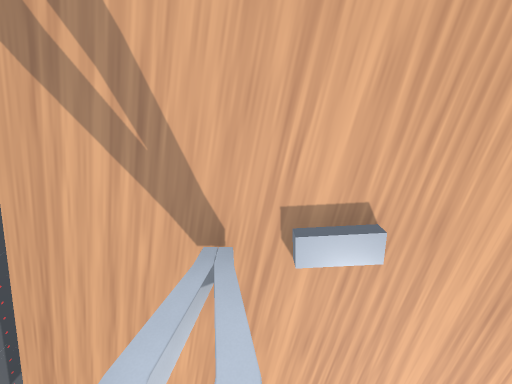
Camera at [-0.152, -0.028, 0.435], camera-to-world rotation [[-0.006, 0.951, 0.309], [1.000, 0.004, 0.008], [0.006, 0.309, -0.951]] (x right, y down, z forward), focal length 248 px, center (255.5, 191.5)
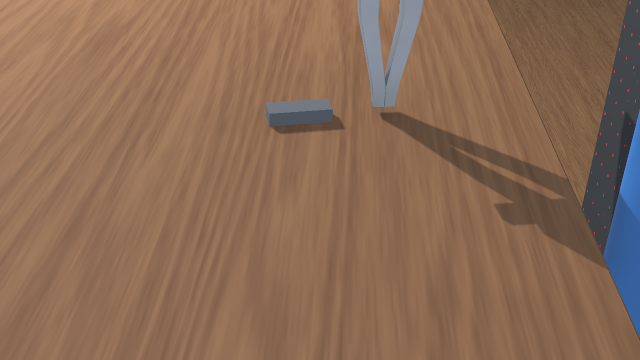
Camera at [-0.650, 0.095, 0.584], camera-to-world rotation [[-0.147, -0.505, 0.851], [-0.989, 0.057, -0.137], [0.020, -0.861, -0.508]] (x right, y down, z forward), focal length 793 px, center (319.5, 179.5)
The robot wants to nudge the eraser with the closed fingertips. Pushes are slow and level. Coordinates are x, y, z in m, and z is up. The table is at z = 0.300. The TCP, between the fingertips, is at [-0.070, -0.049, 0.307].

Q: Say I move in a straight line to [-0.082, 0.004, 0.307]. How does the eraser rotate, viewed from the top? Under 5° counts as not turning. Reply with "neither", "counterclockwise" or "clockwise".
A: clockwise

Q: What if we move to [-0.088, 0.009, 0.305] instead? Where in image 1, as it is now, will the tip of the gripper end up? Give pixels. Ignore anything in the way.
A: [318, 228]
